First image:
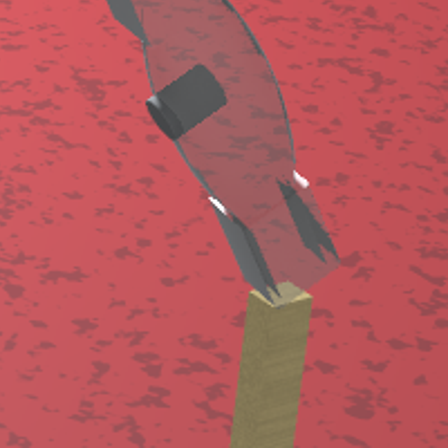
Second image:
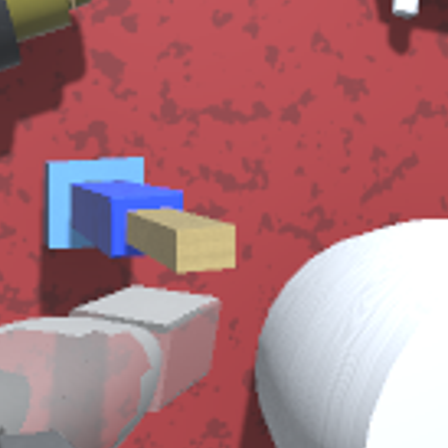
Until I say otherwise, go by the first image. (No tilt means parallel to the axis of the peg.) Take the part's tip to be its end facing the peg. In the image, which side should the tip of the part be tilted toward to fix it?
Left
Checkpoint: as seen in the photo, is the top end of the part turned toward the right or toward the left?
left
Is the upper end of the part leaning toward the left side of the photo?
Yes
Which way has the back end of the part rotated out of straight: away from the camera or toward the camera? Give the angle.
Toward the camera, 23°
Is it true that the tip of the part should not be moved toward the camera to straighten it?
No
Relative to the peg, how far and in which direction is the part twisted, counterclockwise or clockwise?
It's twisted 8° clockwise.
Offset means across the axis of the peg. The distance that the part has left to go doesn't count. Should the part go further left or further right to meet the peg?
left
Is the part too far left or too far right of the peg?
right
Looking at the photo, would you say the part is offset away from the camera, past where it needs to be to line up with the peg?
No
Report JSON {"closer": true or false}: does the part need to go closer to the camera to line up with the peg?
{"closer": false}
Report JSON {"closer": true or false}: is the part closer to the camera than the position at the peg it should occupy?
{"closer": true}
